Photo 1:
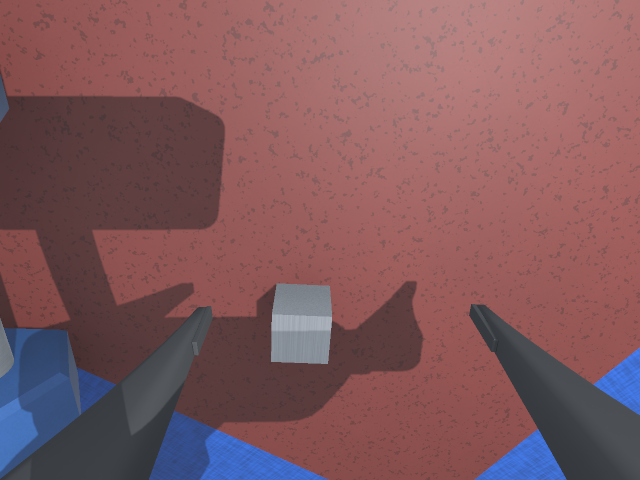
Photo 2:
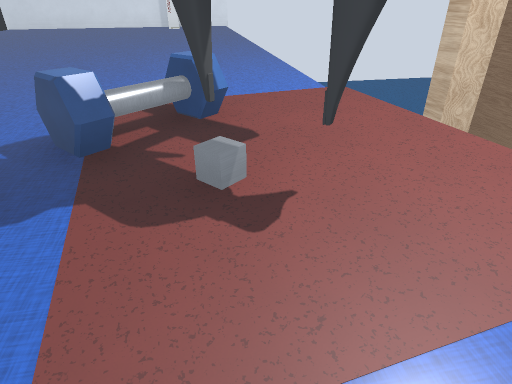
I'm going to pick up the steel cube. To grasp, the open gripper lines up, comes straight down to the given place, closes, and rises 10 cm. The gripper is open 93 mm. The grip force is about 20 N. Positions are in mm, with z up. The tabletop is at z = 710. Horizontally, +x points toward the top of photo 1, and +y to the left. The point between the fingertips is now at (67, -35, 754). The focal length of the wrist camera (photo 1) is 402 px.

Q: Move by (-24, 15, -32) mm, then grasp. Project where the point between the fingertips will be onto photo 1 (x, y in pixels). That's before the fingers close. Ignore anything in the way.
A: (302, 315)

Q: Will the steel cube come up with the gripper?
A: Yes.

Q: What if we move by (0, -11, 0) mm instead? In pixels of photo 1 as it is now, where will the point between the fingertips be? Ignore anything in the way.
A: (371, 310)

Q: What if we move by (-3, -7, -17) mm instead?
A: (355, 293)

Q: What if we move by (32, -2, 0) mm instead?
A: (348, 227)

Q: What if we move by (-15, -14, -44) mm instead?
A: (363, 283)

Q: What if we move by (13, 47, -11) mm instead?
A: (213, 266)
